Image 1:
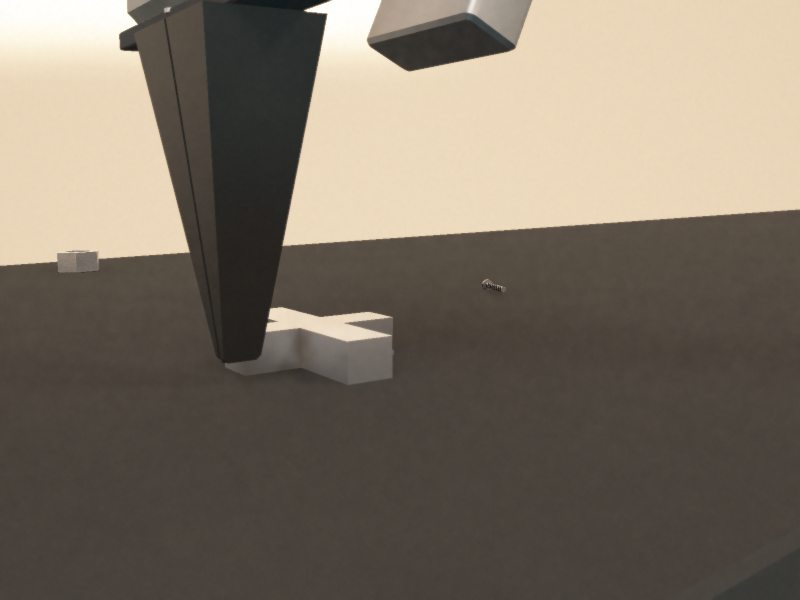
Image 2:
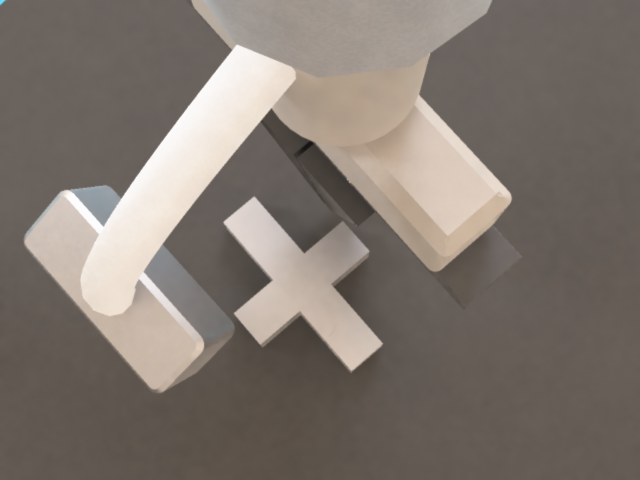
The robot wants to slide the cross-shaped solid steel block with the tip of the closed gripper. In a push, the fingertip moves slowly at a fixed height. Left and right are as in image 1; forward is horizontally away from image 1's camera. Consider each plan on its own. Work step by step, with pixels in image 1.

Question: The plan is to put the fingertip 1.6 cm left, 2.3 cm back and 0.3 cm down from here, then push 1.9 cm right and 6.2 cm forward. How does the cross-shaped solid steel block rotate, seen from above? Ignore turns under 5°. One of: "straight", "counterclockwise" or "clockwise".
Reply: Center of mass: [311, 341]
Path: [167, 389] to [268, 346]
Looking along the push, its line passes 1.6 cm left of the center of mass.
Pushing on the left turns it clockwise.
Answer: clockwise

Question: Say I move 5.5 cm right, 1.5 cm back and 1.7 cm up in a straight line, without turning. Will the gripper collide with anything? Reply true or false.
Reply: Path of the gripper's tip: [238, 360] to [422, 309]
Height above the table: 0.7 cm to 2.4 cm
Nothing is in the way.
Answer: false

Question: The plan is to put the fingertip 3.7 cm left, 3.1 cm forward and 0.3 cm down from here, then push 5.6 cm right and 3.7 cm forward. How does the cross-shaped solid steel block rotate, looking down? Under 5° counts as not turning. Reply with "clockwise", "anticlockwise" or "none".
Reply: Center of mass: [311, 341]
Path: [146, 351] to [323, 330]
Looking along the push, its line passes 2.8 cm left of the center of mass.
Pushing on the left turns it clockwise.
Answer: clockwise

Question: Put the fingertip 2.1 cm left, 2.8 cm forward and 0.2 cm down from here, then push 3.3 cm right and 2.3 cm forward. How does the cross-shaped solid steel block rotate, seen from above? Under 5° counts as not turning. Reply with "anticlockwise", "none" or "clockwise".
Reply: Center of mass: [311, 341]
Path: [192, 350] to [299, 336]
Looking along the push, its line passes 1.8 cm left of the center of mass.
Pushing on the left turns it clockwise.
Answer: clockwise

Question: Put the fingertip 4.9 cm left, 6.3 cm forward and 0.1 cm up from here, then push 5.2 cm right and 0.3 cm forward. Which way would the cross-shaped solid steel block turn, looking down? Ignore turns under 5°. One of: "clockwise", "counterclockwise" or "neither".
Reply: Center of mass: [311, 341]
Path: [138, 326] to [278, 323]
Looking along the push, its line passes 3.3 cm left of the center of mass.
Pushing on the left turns it clockwise.
Answer: clockwise

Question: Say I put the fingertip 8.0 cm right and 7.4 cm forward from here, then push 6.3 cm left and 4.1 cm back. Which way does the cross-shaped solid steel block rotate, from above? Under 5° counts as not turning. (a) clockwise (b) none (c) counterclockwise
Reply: Center of mass: [311, 341]
Path: [482, 319] to [307, 341]
The line of the push goes through the center of mass.
That leaves almost no lever to turn it.
Answer: b
